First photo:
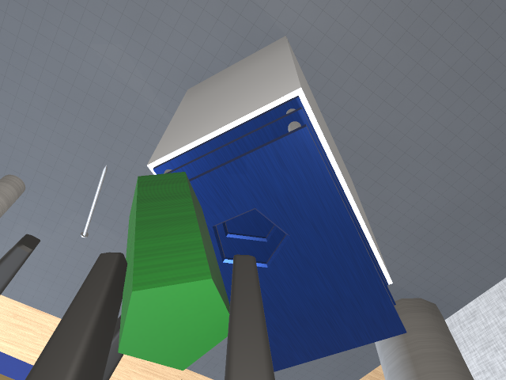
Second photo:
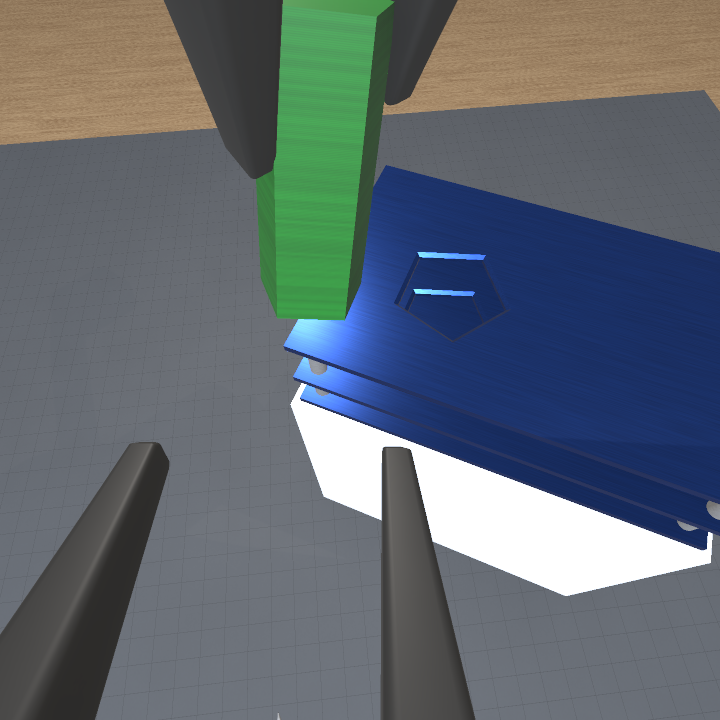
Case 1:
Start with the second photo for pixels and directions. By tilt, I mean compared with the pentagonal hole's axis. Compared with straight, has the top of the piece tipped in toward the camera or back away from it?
It has tipped 16 degrees back away from the camera.

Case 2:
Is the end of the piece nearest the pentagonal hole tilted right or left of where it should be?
left

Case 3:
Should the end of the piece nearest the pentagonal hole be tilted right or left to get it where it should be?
right

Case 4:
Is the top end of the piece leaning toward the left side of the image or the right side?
Right side

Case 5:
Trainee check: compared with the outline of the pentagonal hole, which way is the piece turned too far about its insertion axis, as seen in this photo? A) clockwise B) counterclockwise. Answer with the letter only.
A

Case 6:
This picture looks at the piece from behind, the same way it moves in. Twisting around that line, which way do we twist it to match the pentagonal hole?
Counterclockwise.

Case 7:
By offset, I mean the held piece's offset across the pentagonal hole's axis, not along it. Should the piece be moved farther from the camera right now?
Yes

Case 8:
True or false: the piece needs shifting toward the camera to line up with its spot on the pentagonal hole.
False

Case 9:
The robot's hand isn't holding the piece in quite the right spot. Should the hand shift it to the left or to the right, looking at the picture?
It should shift it to the right.

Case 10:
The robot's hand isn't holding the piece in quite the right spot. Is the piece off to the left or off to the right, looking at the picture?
It's off to the left.

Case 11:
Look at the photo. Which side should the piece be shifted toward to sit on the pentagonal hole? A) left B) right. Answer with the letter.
B
